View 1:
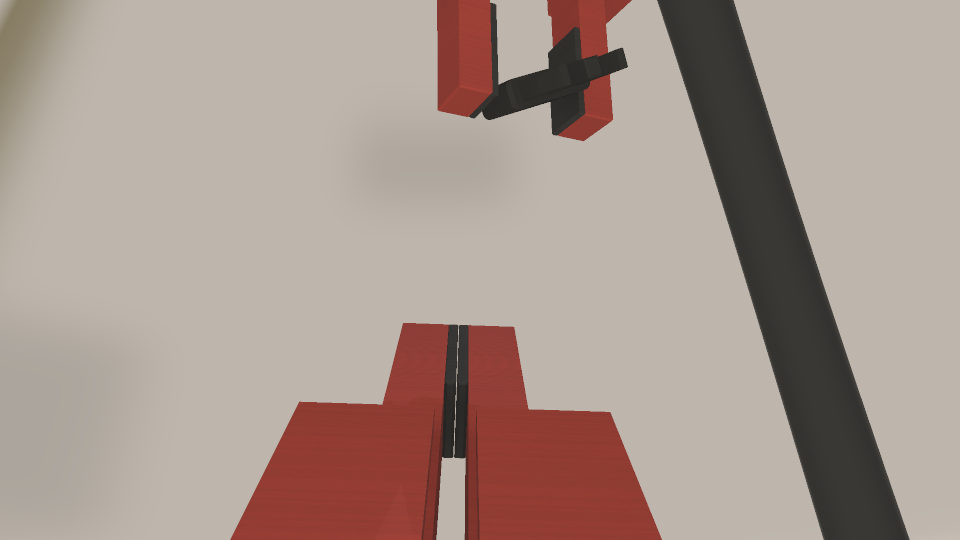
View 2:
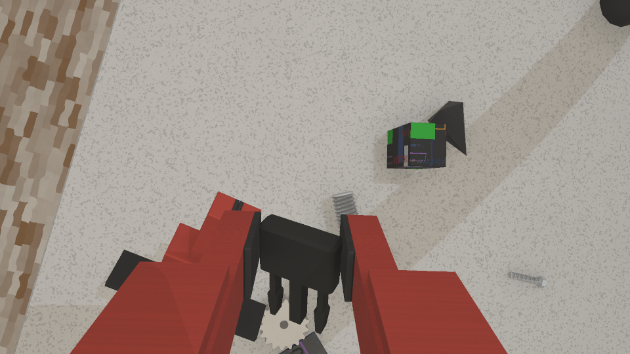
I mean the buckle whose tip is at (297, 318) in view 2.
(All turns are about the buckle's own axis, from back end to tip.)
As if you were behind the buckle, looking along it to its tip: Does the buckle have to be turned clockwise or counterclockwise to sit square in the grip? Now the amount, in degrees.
Counterclockwise, 25.7 deg
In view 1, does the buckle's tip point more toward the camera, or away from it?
Toward
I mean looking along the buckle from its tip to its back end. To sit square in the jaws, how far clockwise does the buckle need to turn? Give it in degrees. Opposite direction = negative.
25.7
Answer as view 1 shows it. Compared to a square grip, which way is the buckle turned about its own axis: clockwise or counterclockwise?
Counterclockwise
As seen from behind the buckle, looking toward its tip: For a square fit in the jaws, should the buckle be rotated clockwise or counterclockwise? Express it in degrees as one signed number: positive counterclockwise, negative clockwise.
25.7
